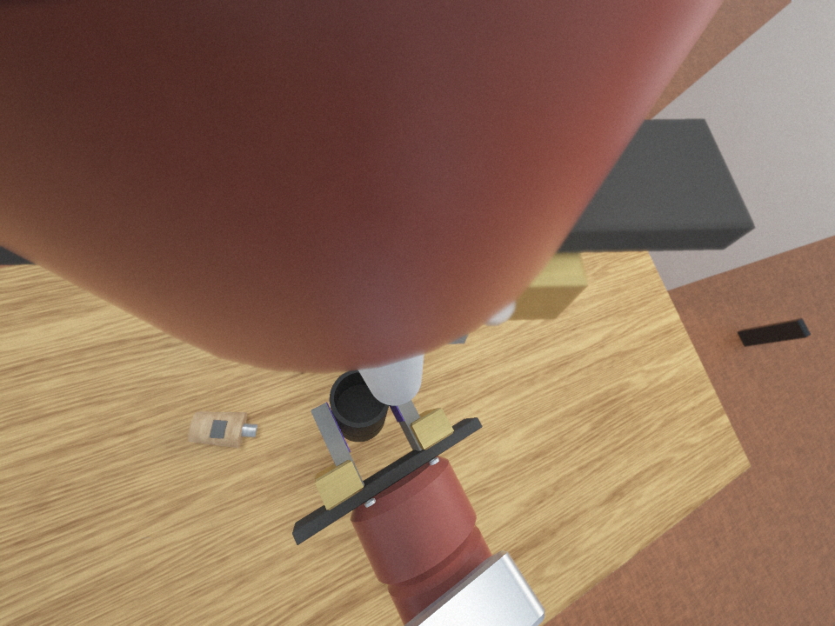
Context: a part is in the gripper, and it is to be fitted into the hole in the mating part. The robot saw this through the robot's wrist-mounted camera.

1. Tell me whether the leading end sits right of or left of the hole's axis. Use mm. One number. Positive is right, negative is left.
15.1
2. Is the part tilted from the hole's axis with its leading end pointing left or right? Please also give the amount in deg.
Right, 7°
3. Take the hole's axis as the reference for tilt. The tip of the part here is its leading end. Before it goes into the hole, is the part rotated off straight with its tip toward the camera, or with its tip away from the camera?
It's rotated with its tip away from the camera.
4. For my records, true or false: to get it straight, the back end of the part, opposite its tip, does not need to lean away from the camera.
False
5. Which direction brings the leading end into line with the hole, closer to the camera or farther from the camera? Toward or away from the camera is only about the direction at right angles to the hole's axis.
Closer
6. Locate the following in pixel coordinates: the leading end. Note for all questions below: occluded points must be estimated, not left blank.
(394, 378)
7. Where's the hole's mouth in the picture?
(360, 396)
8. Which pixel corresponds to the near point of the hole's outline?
(356, 422)
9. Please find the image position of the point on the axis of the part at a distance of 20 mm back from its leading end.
(392, 367)
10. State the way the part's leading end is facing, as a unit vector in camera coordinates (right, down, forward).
[-0.01, 0.39, 0.92]
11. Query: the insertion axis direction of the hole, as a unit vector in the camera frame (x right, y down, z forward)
[-0.14, 0.49, 0.86]
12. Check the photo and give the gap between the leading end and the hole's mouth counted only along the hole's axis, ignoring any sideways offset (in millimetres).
15.9 mm
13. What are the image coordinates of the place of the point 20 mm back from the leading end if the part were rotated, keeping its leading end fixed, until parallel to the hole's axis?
(398, 362)
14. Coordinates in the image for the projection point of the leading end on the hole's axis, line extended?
(360, 386)
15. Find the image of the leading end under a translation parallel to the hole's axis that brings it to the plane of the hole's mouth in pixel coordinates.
(392, 388)
